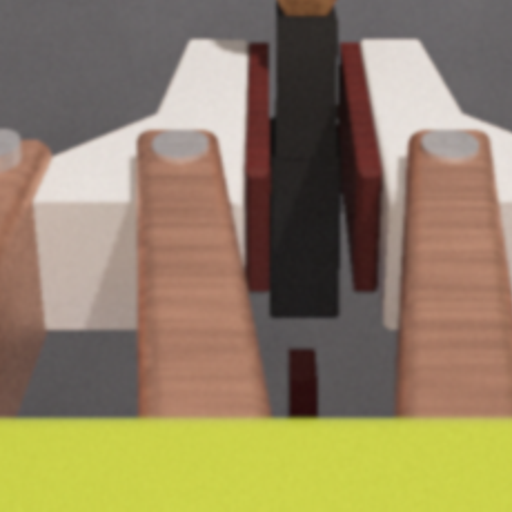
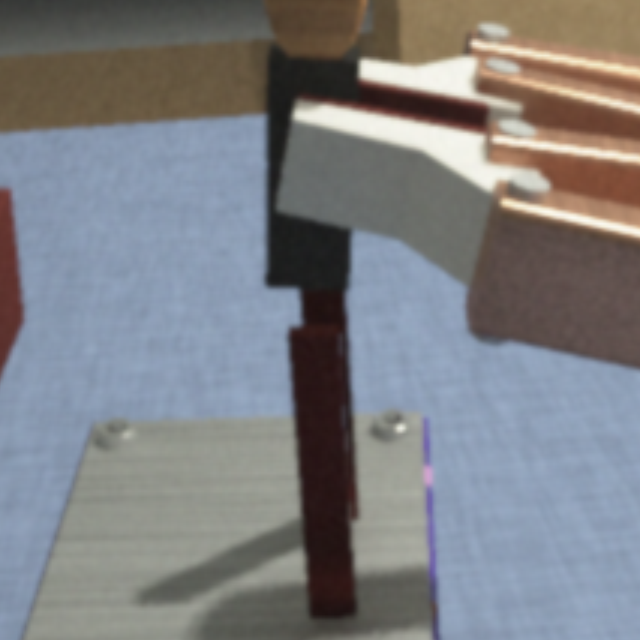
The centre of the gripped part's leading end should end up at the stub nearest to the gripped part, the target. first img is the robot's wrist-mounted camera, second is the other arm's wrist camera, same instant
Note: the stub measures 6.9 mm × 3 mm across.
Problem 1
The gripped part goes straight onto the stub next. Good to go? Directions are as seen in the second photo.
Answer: No. Tilt the gripped part's back end 4.9° left, pivoting on its leading end. Then guide it straight on.

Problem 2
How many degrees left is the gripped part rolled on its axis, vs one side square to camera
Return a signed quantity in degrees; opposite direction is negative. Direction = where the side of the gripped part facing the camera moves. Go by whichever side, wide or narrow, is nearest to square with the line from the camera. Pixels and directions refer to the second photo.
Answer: 2.0
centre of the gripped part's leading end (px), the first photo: (302, 292)
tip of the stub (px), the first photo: (302, 364)
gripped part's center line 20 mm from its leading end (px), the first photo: (304, 116)
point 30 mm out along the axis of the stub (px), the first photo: (305, 94)
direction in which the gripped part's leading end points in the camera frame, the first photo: [0.00, 0.97, 0.23]
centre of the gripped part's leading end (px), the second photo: (308, 277)
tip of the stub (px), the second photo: (313, 330)
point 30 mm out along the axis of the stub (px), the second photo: (299, 124)
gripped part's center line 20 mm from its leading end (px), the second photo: (312, 138)
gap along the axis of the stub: 8.1 mm
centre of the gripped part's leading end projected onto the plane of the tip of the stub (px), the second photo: (312, 330)
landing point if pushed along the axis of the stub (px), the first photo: (301, 363)
